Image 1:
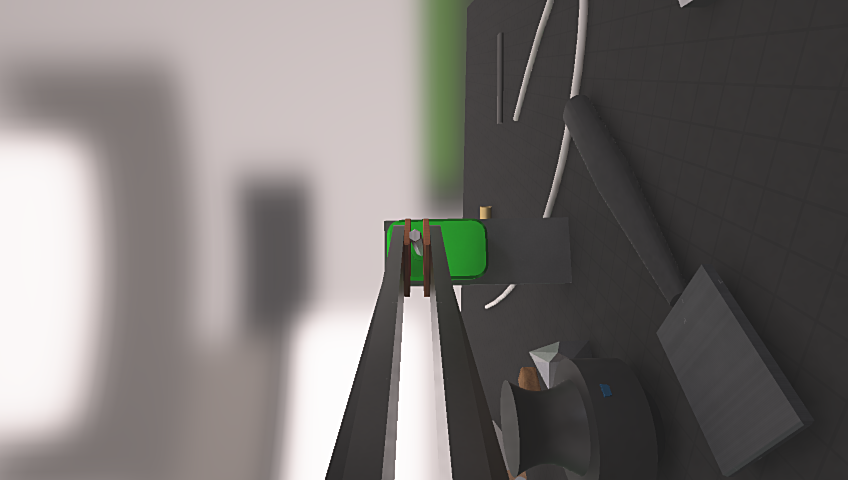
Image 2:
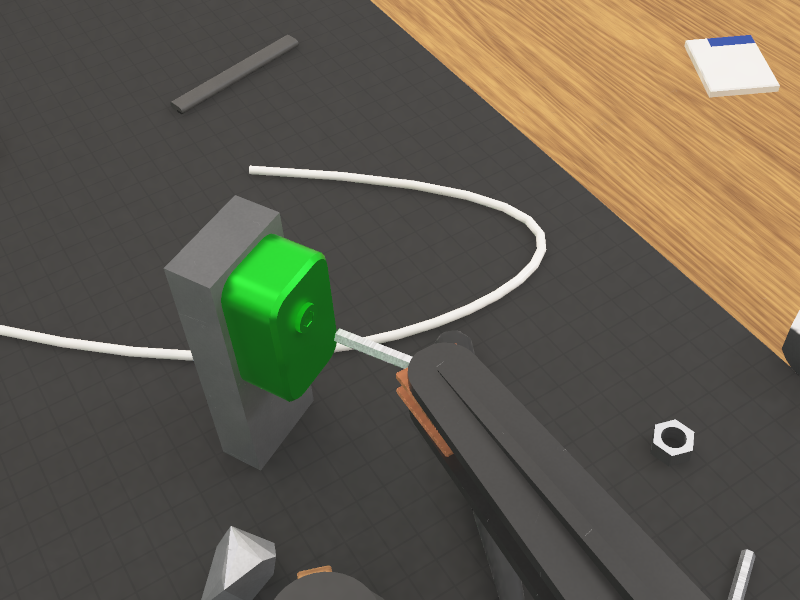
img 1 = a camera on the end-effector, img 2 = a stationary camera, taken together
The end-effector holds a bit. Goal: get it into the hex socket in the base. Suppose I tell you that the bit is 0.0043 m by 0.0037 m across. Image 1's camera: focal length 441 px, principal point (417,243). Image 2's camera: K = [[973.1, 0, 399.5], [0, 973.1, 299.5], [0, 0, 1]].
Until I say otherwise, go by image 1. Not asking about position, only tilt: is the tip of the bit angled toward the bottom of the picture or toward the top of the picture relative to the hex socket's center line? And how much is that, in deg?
Down, 0.3°
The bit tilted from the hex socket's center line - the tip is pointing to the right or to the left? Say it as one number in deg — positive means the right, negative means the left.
2.9
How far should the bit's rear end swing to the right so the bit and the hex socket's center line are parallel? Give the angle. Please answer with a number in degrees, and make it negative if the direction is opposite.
2.9
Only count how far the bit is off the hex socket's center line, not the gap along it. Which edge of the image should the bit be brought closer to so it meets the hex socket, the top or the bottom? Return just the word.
top
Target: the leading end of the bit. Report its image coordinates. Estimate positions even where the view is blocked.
(421,251)
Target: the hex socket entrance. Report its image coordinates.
(421,250)
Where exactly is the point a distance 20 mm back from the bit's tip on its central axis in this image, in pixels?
(419,246)
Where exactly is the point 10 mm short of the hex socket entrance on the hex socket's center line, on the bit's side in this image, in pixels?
(421,248)
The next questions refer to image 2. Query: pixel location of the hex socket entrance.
(308,319)
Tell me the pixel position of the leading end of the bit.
(337,335)
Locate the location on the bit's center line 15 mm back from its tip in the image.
(383,353)
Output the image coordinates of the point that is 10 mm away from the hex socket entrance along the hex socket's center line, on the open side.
(338,331)
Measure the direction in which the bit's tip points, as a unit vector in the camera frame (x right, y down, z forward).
[-0.87, -0.32, 0.39]
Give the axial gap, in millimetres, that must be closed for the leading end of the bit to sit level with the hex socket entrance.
10 mm
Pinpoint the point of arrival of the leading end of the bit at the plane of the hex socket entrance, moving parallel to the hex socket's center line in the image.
(306,321)
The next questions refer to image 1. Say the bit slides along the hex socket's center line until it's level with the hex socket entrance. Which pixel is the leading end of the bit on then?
(421,253)
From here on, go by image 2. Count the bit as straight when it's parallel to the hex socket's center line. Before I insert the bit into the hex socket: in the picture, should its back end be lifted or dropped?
Dropped
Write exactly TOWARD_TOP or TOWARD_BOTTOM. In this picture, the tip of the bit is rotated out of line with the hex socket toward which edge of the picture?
TOWARD_BOTTOM
